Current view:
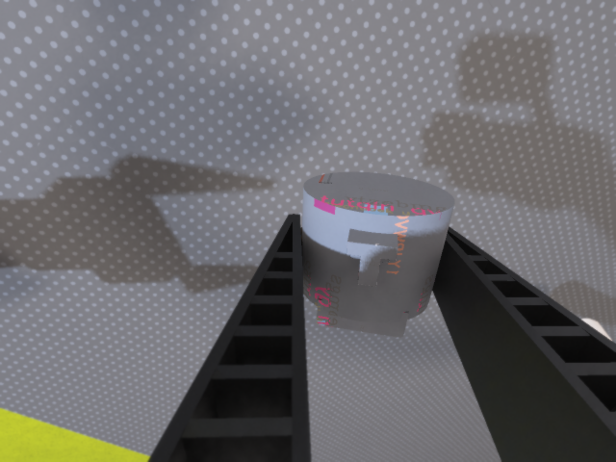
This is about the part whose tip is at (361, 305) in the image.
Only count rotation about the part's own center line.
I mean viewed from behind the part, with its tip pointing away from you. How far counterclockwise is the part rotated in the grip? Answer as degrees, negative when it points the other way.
-13
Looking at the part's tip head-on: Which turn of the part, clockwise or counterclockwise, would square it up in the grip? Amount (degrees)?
13° clockwise
